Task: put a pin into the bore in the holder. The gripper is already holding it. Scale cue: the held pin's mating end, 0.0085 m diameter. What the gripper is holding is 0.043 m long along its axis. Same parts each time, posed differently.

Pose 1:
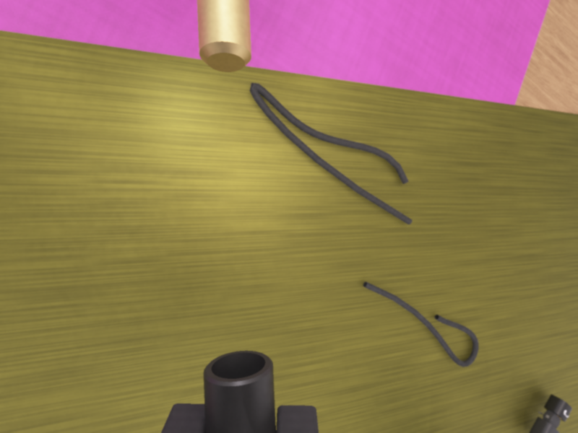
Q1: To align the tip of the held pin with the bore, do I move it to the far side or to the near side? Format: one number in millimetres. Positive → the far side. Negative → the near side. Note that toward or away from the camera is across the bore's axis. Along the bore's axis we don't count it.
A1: 0.0
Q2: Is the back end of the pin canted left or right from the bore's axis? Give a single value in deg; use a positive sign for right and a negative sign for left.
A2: 0
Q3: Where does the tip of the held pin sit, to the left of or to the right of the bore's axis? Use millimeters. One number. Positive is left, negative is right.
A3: 0.0
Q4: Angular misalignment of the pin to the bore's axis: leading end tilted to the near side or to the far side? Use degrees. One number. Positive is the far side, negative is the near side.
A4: 0
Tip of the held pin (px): [226, 63]
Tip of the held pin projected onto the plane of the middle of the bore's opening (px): [238, 364]

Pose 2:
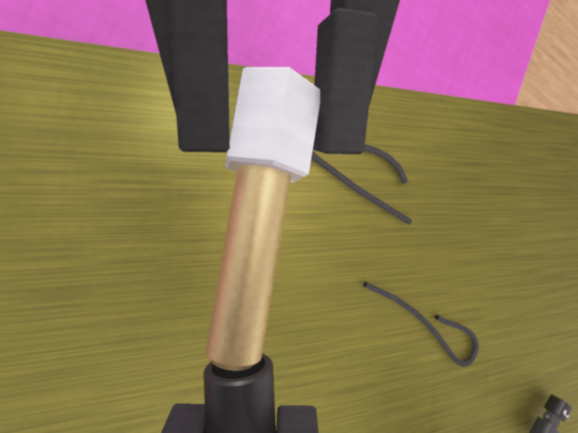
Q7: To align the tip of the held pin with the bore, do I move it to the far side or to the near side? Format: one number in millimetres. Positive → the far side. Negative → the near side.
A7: +4.5
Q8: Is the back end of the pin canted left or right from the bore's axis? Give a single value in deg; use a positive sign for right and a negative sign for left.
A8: +12
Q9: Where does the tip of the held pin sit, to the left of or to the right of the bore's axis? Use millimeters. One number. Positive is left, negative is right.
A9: +1.0
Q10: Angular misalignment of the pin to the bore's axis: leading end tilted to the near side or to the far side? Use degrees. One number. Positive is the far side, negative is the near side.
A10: -2
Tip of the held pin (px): [232, 360]
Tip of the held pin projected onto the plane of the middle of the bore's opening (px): [233, 379]

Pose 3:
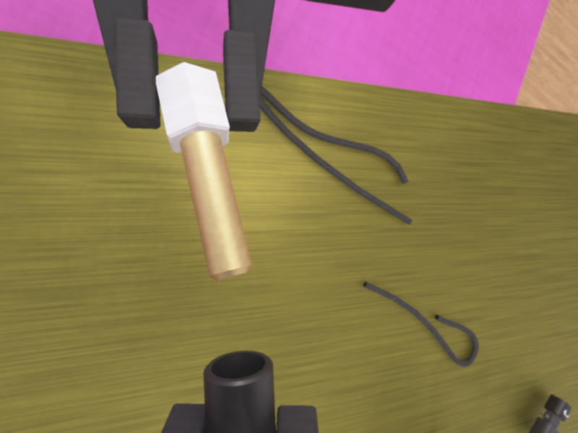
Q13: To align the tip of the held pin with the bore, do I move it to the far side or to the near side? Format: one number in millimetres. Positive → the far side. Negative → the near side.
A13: -9.3
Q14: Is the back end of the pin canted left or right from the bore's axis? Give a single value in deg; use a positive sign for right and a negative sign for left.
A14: -11
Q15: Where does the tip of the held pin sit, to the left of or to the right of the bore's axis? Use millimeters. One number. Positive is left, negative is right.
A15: +0.5
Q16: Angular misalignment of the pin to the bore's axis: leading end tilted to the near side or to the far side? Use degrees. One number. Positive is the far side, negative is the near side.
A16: -12
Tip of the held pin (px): [232, 276]
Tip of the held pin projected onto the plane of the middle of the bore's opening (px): [235, 342]

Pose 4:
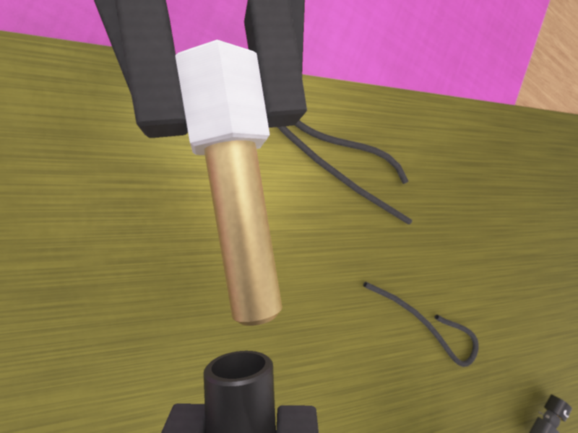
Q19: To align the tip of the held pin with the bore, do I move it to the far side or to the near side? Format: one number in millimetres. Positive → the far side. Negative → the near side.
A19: -0.5
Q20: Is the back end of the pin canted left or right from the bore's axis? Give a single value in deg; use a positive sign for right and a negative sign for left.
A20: -7
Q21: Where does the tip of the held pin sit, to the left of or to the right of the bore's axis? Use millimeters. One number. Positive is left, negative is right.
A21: -3.6
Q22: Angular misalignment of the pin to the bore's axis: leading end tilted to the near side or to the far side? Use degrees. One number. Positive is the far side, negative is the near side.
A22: +1
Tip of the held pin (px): [258, 318]
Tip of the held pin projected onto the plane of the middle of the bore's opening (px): [260, 360]

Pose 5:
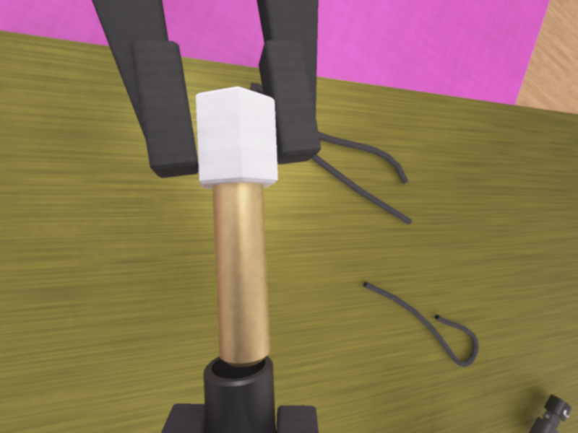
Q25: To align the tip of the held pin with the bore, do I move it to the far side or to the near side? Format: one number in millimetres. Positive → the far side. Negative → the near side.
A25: -0.7
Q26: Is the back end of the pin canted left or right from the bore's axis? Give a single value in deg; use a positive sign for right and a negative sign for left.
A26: 0
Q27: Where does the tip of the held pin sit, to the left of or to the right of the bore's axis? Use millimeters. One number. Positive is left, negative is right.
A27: -1.1
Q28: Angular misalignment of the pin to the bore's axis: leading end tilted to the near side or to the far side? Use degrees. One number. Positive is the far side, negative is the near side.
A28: 0
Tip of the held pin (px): [245, 357]
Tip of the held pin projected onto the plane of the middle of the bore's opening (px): [245, 361]

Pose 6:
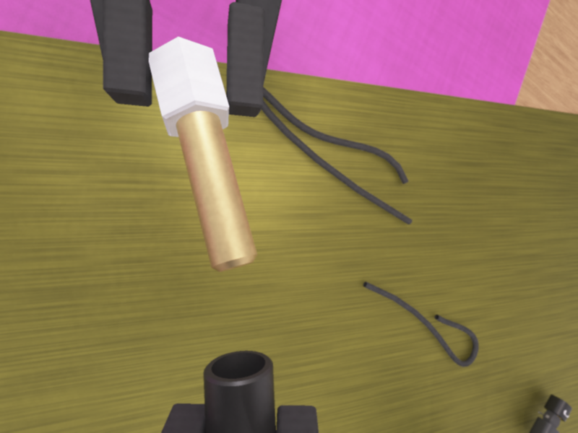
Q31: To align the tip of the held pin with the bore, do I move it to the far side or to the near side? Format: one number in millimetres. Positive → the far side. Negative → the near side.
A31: -4.6
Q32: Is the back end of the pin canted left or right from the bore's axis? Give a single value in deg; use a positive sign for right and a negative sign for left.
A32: -12
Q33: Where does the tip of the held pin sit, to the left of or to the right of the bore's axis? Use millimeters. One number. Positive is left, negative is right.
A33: -0.3
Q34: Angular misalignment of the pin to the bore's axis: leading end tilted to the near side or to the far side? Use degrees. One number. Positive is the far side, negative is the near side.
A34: -12
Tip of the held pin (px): [236, 267]
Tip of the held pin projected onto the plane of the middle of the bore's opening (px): [239, 352]

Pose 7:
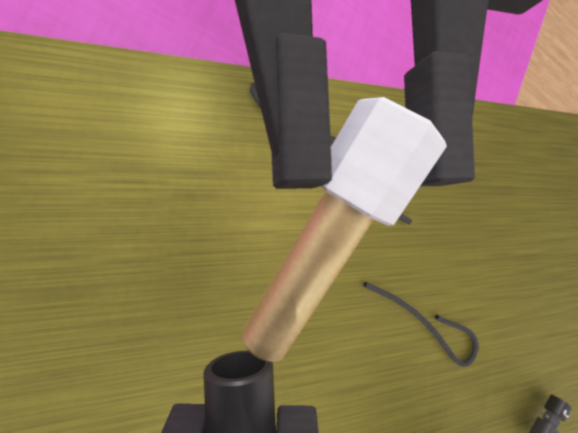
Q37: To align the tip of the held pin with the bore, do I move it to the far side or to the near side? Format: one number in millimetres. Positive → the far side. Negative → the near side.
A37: -1.7
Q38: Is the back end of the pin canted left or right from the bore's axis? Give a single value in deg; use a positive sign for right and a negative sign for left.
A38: +29
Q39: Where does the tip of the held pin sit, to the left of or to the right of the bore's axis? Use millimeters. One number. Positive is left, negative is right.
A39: -3.8
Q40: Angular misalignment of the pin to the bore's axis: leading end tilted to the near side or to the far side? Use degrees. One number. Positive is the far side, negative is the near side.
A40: +19
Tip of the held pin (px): [260, 346]
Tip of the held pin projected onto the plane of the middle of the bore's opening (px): [261, 357]

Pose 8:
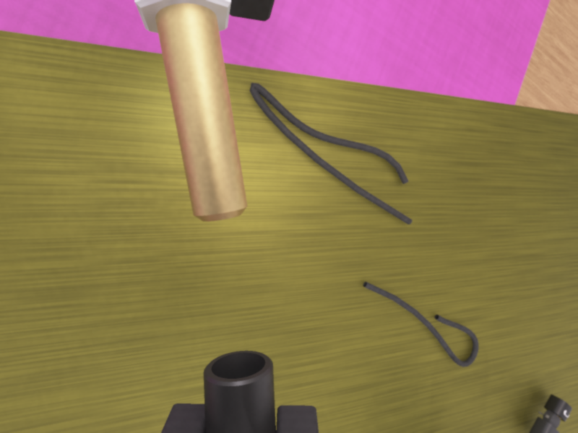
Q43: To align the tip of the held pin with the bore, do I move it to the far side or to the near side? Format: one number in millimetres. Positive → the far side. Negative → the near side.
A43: +1.8
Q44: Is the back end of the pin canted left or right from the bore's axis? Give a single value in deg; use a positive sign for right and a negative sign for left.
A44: -7
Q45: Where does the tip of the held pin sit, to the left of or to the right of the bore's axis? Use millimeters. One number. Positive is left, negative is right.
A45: +1.7
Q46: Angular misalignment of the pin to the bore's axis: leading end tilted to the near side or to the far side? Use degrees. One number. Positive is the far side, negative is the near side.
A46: +8
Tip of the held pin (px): [222, 217]
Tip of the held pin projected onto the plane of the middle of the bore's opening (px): [228, 371]
